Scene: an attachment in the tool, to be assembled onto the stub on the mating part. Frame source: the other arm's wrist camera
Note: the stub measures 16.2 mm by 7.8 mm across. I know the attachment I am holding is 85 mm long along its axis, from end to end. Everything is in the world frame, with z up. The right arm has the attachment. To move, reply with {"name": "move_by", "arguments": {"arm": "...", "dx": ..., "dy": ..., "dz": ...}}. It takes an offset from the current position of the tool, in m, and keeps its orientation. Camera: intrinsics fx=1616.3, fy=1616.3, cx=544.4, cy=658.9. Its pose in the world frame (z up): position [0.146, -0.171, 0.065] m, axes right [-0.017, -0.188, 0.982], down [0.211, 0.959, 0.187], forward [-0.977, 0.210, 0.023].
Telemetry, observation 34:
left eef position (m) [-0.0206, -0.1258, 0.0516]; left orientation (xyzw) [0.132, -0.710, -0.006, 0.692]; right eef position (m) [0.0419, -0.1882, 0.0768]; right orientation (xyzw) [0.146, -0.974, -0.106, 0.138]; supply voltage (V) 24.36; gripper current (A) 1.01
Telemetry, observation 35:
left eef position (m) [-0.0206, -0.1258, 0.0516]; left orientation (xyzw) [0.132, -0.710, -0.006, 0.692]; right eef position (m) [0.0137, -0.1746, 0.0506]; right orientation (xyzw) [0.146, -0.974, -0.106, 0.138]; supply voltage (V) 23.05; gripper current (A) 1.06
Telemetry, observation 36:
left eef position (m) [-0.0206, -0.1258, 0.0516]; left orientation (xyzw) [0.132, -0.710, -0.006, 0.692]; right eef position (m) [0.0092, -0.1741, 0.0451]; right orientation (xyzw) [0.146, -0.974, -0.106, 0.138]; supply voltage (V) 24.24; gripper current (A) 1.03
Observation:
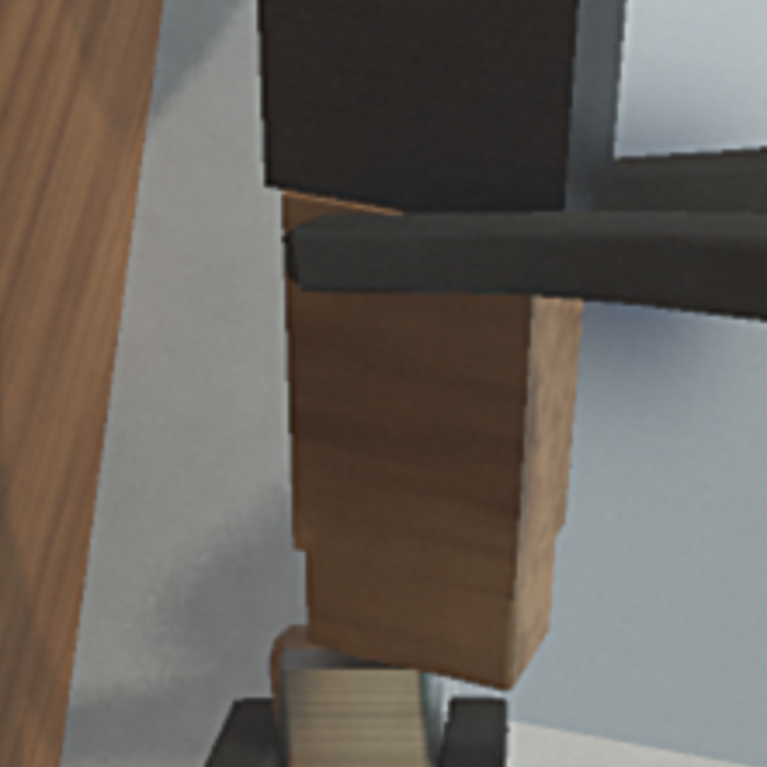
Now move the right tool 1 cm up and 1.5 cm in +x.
{"name": "move_by", "arguments": {"arm": "right", "dx": 0.0150, "dy": 0.0000, "dz": 0.0100}}

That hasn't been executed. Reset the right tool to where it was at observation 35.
{"name": "move_by", "arguments": {"arm": "right", "dx": 0.0045, "dy": -0.0005, "dz": 0.0055}}

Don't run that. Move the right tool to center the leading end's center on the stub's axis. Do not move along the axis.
{"name": "move_by", "arguments": {"arm": "right", "dx": -0.0024, "dy": 0.0007, "dz": -0.0076}}
